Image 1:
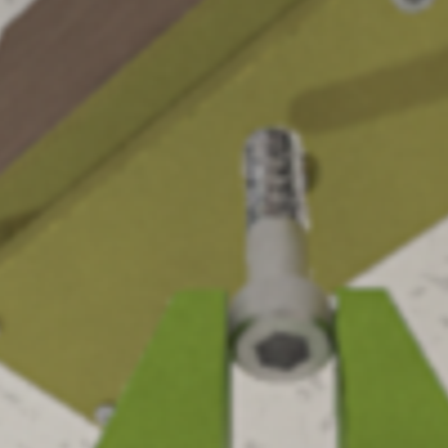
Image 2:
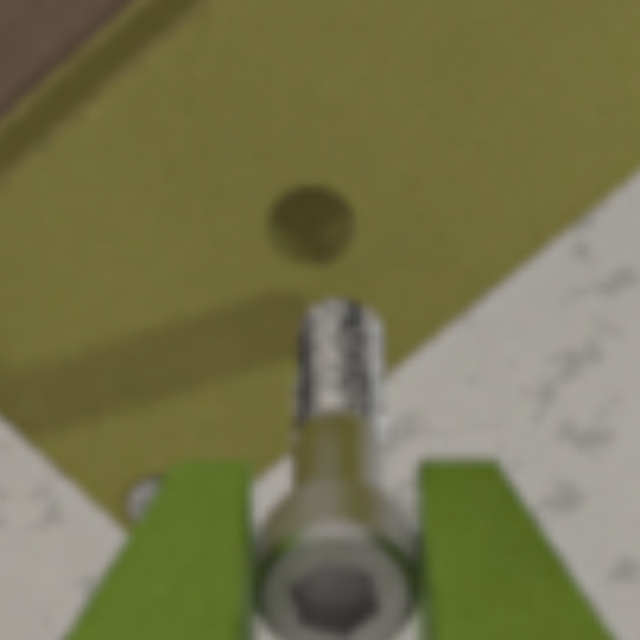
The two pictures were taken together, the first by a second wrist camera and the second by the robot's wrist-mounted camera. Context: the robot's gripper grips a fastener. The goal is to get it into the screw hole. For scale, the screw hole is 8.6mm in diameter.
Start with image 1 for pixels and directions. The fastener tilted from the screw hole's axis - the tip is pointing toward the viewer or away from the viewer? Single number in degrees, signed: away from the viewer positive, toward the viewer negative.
+1

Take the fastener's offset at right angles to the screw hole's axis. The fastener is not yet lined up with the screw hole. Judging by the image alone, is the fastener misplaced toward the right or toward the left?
Toward the left

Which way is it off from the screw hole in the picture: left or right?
Left

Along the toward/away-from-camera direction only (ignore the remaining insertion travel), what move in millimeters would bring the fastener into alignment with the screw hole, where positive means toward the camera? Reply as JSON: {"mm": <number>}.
{"mm": -8.6}

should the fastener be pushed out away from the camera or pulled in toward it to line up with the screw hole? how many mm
pushed out away from the camera, 8.6 mm

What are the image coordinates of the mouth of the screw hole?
[292, 173]

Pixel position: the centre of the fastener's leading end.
[273, 148]

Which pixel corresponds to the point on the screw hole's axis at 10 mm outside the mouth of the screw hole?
[294, 217]

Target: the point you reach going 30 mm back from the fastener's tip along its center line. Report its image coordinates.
[280, 295]

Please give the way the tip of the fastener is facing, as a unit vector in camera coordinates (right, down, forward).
[-0.03, -0.71, 0.71]

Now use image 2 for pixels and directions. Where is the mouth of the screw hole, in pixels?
[311, 226]

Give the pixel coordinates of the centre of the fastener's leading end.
[340, 334]

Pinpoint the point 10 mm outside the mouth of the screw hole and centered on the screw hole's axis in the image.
[310, 273]

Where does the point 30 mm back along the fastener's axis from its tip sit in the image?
[336, 522]

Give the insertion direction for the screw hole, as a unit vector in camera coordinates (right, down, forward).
[-0.03, -0.32, 0.95]

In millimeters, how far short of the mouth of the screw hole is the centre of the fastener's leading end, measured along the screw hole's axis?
5.4 mm

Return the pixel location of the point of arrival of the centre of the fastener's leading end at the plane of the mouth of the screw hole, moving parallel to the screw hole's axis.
[340, 307]

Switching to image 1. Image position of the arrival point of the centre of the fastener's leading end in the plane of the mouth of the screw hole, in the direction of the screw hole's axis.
[272, 125]
